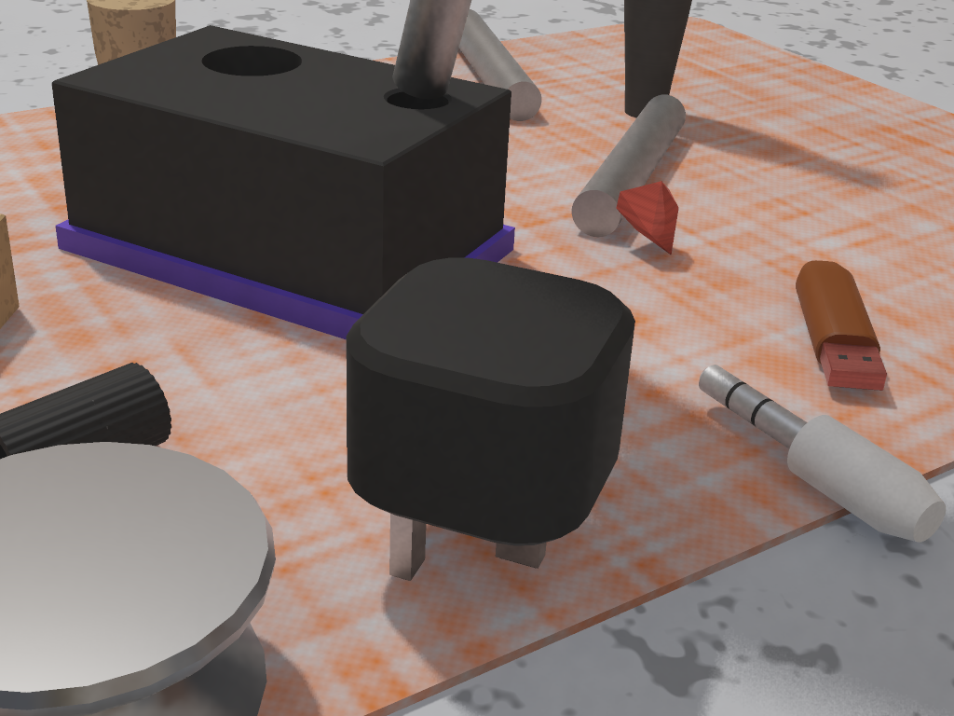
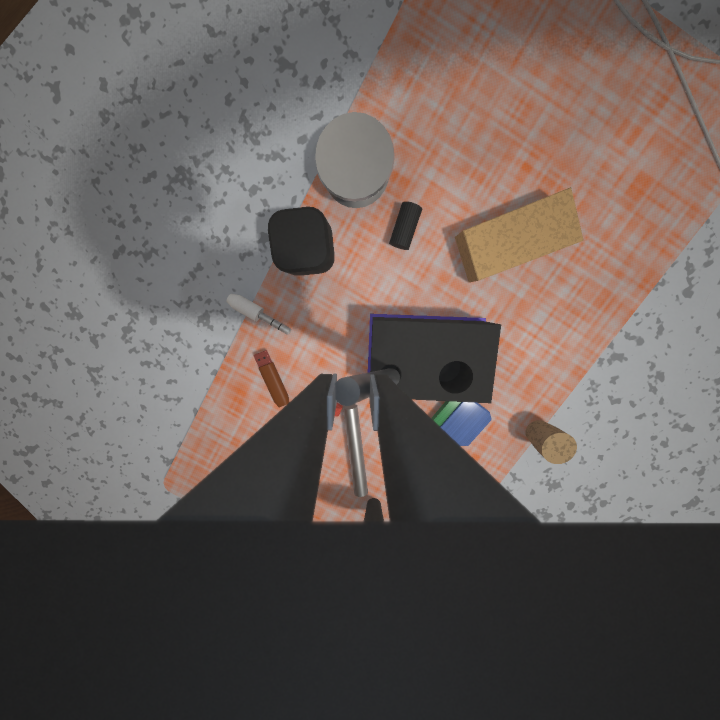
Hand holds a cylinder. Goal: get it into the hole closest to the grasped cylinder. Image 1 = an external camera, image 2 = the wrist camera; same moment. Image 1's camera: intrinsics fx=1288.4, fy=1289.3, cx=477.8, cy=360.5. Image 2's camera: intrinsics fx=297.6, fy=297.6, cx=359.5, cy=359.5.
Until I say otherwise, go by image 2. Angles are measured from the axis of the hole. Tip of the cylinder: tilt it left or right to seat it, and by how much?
Left by 17°
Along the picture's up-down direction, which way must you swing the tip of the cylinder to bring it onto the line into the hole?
Upward
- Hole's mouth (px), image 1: (417, 97)
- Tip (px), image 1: (420, 81)
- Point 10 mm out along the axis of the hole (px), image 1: (418, 56)
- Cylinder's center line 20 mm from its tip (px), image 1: (438, 9)
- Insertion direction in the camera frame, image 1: [-0.05, 0.86, 0.50]
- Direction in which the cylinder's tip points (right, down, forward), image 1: [-0.24, 0.67, 0.71]
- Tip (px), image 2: (391, 377)
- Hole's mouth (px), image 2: (390, 374)
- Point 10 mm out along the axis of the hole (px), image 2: (391, 377)
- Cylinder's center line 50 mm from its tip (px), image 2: (370, 383)
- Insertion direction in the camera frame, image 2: [0.05, -0.20, 0.98]
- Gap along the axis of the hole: 3.6 mm
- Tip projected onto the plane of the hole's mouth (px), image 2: (390, 376)
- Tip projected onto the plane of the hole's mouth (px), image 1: (420, 96)
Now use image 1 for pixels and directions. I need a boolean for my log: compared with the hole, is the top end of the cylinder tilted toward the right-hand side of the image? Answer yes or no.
yes
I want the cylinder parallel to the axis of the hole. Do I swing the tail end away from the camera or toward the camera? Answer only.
Away
